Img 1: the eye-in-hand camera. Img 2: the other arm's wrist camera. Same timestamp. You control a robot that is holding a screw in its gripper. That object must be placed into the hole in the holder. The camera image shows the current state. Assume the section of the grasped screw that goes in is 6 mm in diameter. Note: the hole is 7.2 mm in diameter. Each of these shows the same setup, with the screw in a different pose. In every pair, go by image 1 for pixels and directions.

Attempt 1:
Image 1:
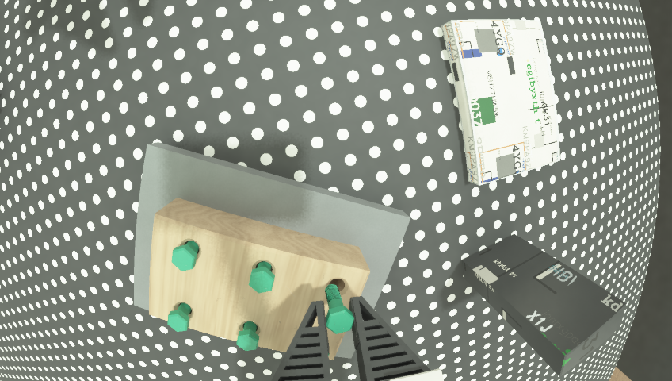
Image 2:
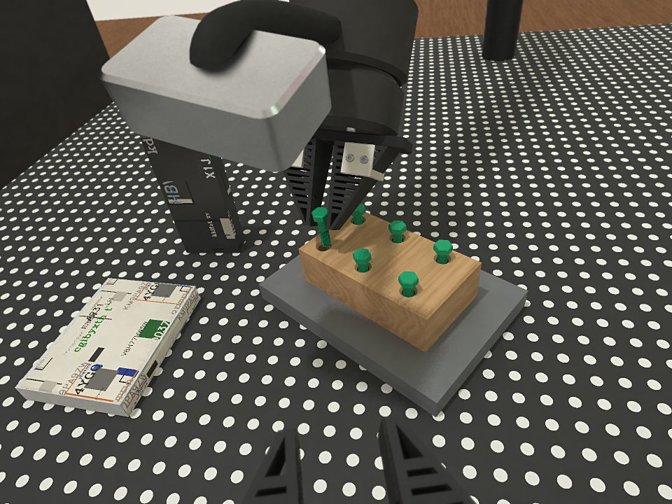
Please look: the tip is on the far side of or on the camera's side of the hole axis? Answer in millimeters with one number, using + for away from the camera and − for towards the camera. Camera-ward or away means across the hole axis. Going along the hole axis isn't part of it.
-0.8
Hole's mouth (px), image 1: (337, 287)
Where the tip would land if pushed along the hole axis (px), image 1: (331, 286)
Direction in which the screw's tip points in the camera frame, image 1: [-0.13, -0.17, 0.98]

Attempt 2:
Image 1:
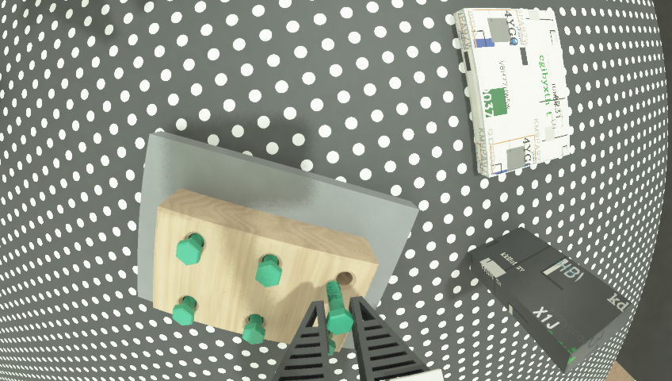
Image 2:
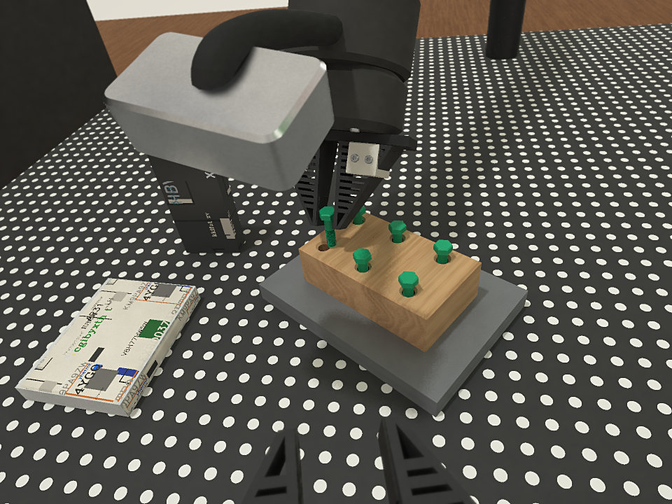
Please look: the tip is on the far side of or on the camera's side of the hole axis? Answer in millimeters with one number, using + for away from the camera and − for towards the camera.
+0.6
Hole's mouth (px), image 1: (344, 280)
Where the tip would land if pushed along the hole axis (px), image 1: (332, 284)
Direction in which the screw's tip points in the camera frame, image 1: [-0.11, -0.28, 0.95]

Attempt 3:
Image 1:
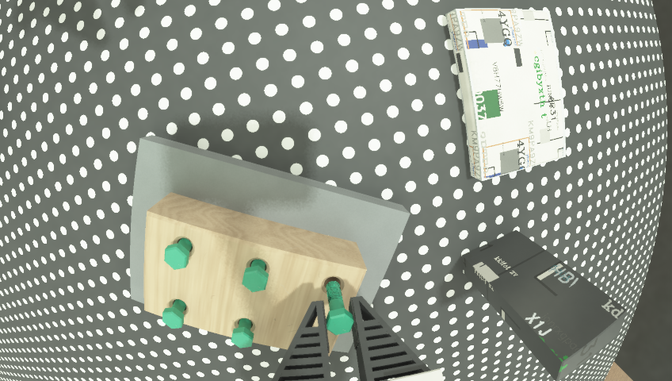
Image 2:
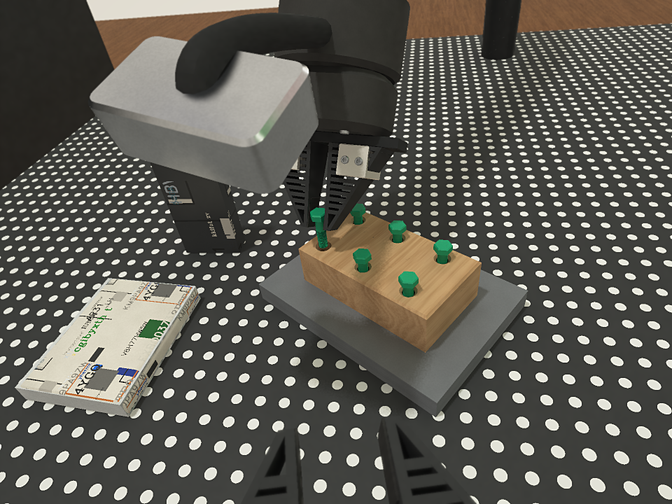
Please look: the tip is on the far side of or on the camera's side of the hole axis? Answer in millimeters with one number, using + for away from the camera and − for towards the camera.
0.0
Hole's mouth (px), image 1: (332, 285)
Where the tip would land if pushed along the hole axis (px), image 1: (332, 285)
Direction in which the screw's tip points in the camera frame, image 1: [-0.11, -0.28, 0.95]

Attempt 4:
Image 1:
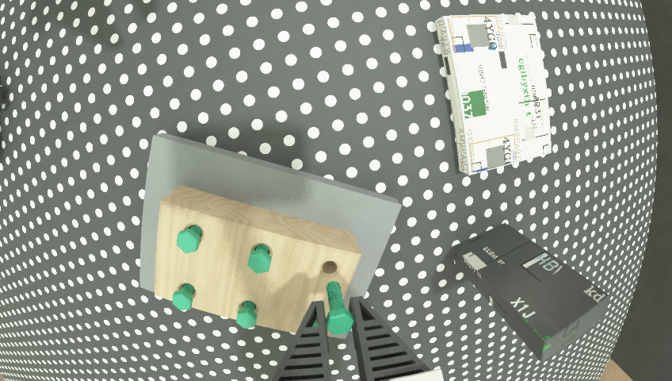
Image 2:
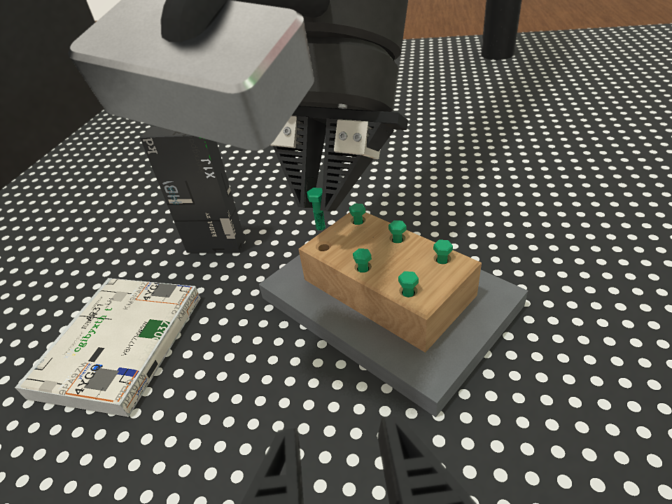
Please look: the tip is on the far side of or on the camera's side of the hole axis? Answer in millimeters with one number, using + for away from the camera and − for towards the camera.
+0.1
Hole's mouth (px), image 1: (329, 269)
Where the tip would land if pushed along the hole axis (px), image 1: (329, 269)
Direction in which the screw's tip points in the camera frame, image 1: [-0.11, -0.28, 0.95]

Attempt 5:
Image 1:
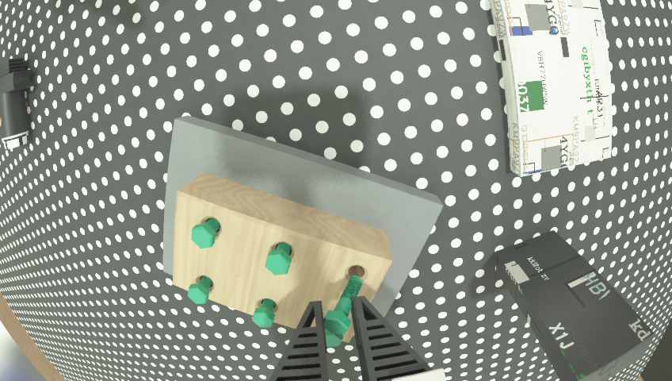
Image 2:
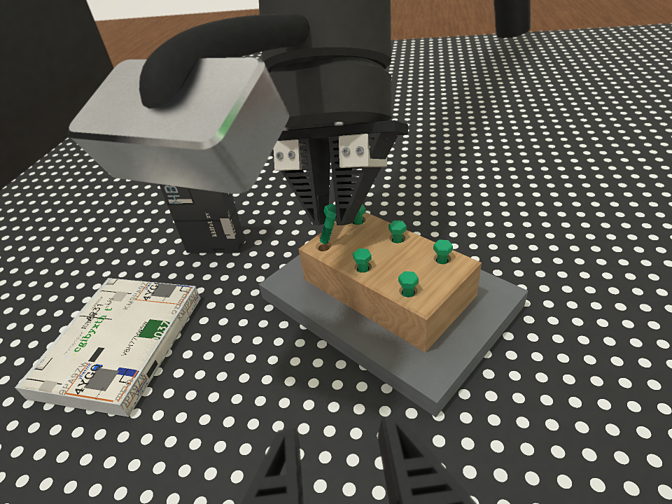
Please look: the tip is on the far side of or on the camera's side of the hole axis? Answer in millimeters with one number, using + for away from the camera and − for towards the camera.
+1.6
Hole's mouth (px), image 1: (356, 274)
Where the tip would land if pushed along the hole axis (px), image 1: (356, 276)
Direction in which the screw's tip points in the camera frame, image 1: [0.36, -0.45, 0.82]
